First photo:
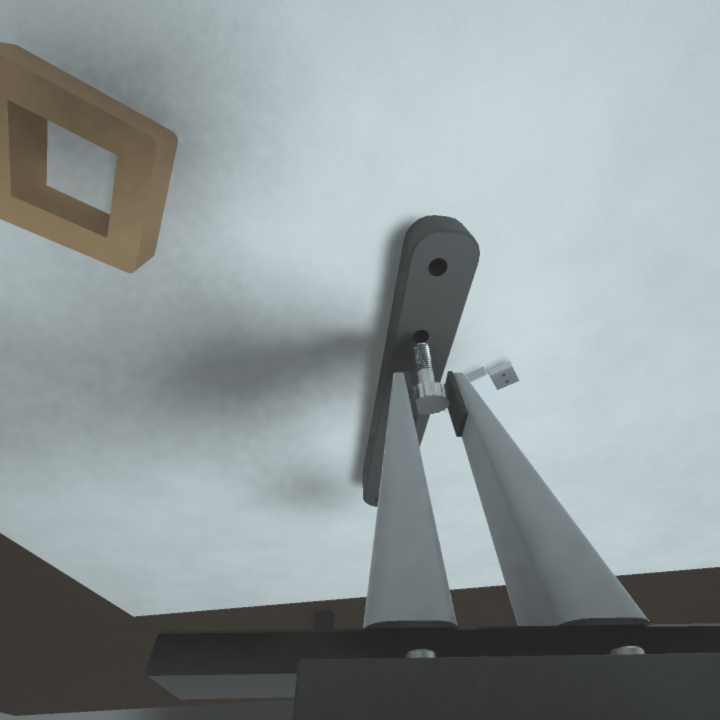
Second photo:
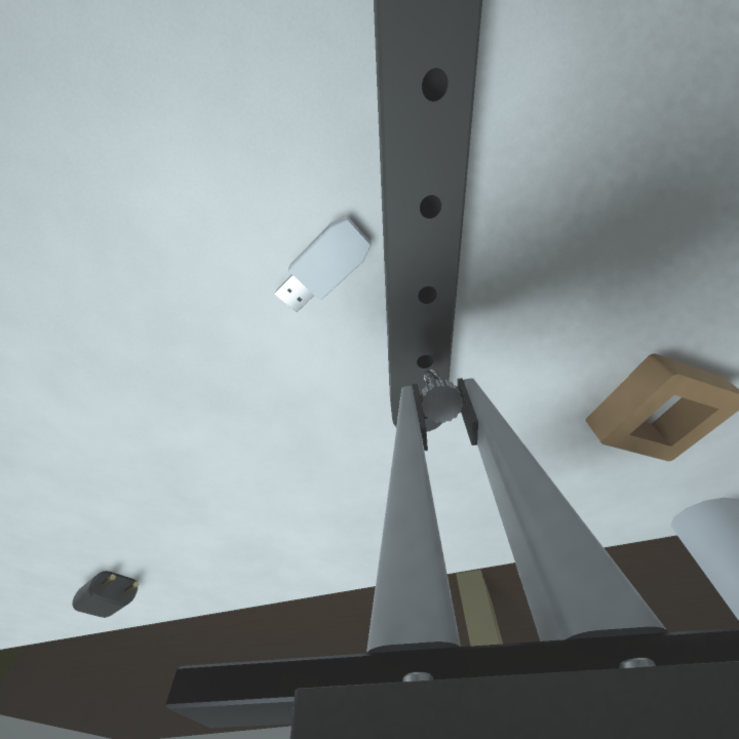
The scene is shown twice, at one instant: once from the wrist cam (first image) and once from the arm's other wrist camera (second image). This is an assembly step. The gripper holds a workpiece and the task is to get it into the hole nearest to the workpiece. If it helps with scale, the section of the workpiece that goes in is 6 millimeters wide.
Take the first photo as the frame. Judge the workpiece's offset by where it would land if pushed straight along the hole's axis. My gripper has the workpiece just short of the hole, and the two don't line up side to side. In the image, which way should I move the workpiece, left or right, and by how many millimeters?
Right, 0.8 mm
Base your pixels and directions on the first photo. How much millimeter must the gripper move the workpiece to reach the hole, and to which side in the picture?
0.8 mm to the right
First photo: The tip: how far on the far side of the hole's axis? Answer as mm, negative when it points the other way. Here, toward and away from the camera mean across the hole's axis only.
-1.2
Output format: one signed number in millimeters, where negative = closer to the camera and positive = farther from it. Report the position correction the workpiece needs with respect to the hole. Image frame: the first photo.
1.2
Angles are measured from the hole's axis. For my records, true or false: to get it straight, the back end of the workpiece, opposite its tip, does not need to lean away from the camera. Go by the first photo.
True
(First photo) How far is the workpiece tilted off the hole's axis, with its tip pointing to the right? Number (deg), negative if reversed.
+6
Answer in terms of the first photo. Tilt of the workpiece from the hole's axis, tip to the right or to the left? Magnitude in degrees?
6° right
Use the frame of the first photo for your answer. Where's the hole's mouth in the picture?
[420, 336]
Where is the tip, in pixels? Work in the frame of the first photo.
[421, 347]
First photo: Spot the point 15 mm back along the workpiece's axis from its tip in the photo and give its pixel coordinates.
[426, 378]
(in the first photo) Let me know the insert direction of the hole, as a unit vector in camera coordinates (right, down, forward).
[-0.02, -0.60, 0.80]
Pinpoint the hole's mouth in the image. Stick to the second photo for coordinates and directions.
[425, 361]
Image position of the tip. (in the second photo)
[431, 375]
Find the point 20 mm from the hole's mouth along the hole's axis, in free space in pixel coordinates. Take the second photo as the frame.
[432, 392]
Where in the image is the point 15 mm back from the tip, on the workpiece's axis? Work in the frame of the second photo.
[436, 390]
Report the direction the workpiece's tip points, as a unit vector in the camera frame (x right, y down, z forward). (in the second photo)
[0.02, -0.36, 0.93]
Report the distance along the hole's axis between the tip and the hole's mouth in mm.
8.8 mm
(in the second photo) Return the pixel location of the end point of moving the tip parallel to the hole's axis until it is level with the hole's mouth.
[427, 363]
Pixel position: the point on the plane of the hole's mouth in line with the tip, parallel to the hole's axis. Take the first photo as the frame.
[418, 335]
